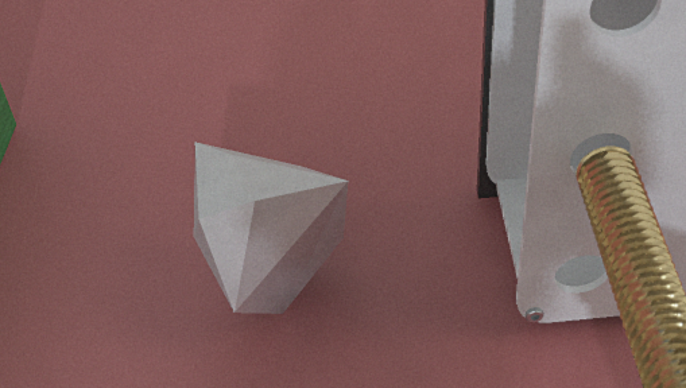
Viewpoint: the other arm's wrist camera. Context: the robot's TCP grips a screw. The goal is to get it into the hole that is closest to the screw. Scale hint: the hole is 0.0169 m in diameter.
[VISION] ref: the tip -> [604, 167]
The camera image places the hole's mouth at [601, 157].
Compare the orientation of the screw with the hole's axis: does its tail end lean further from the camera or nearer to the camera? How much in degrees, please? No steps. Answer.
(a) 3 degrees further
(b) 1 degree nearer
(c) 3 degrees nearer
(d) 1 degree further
c
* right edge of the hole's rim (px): [632, 146]
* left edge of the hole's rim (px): [571, 167]
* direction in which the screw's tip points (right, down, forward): [-0.14, -0.70, 0.70]
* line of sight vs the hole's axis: 45 degrees
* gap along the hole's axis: 4 mm
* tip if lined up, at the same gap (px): [604, 167]
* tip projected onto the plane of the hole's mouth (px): [601, 157]
